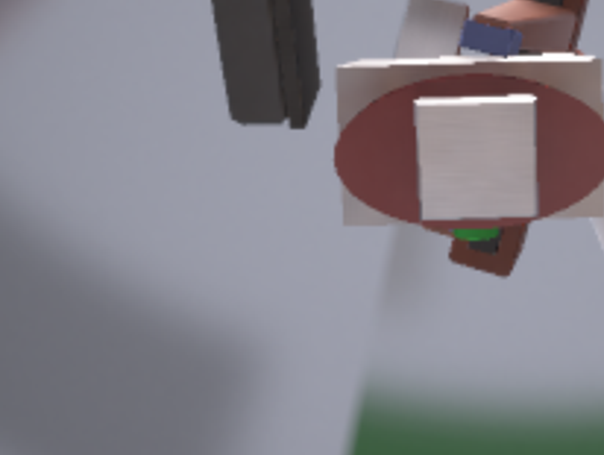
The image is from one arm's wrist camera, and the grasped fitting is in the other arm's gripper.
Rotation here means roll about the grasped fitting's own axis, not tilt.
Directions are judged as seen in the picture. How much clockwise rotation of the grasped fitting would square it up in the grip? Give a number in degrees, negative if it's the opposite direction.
+16
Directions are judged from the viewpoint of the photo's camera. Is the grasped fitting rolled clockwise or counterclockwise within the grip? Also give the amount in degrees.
Counterclockwise, 16 degrees
